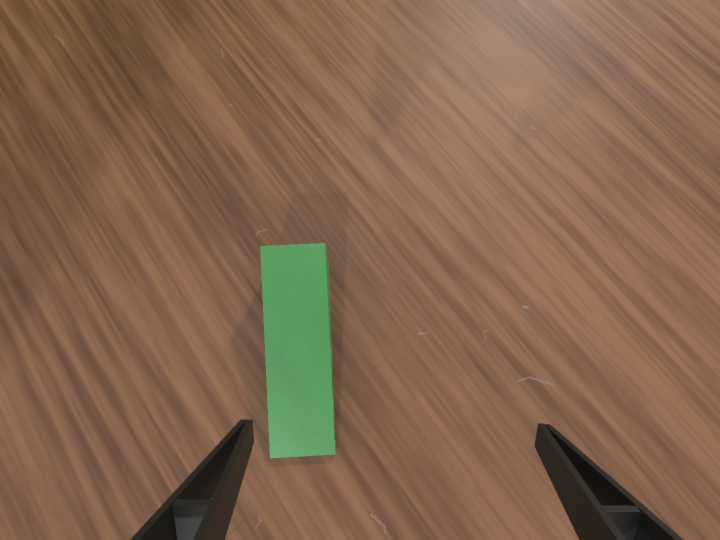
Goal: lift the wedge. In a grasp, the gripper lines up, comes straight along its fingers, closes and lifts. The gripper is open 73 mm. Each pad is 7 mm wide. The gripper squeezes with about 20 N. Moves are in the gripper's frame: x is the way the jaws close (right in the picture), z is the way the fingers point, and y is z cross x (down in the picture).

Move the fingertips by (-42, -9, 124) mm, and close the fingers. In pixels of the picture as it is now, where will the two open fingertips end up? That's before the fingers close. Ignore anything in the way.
(226, 258) and (368, 260)

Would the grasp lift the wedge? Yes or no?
Yes
